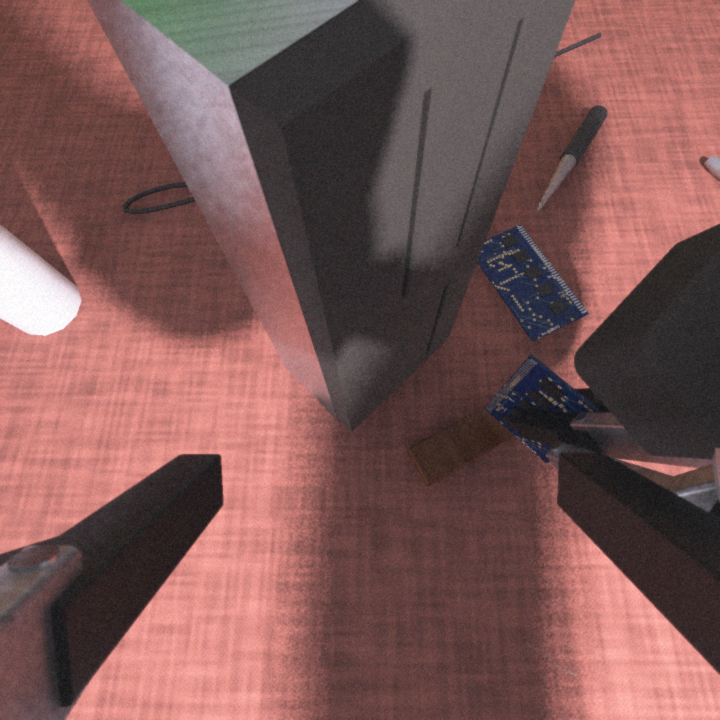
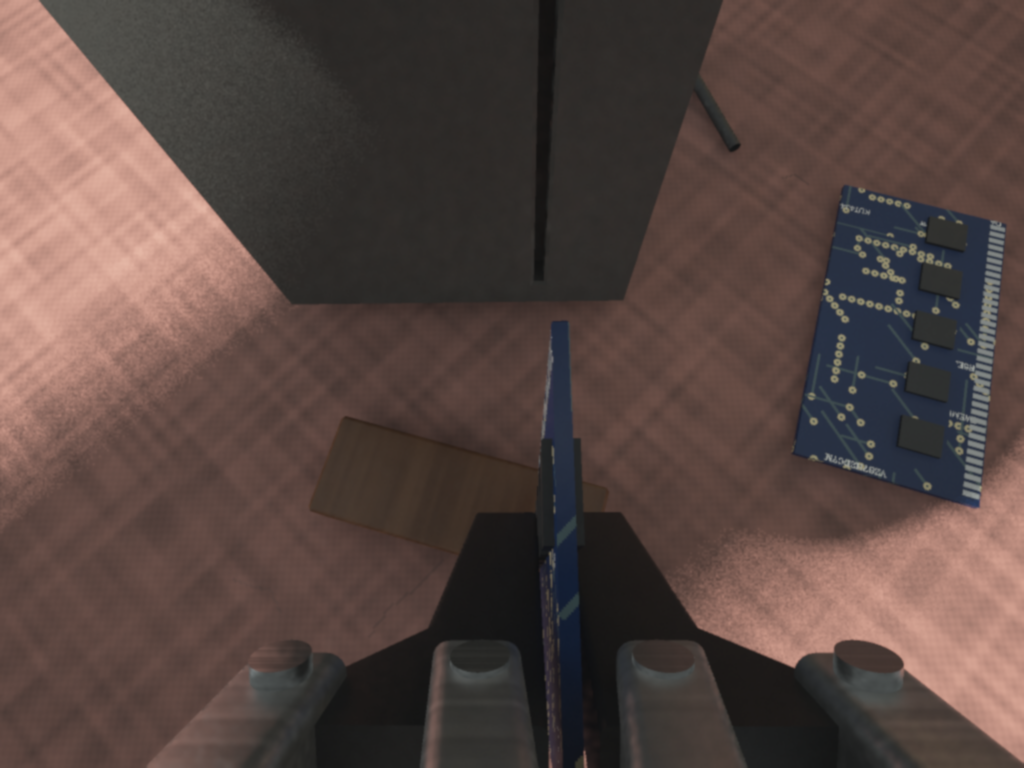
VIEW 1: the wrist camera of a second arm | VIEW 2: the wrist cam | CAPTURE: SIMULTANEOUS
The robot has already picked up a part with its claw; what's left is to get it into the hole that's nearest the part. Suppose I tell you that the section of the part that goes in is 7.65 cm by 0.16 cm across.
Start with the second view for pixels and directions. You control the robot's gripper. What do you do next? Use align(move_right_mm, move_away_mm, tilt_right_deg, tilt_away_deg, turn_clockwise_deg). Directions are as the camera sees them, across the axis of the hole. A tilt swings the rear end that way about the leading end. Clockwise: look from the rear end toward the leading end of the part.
align(0.0, -0.3, 0, 0, 0)
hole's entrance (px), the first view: (435, 326)
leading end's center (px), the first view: (503, 385)
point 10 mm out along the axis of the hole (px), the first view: (450, 339)
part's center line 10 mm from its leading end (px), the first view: (520, 400)
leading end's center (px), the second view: (547, 425)
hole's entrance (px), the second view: (542, 178)
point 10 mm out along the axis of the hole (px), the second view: (543, 230)
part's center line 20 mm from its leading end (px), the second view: (550, 565)
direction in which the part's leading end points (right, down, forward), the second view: [0.00, -0.95, 0.31]
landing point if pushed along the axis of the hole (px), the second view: (542, 179)
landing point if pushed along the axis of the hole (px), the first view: (435, 326)
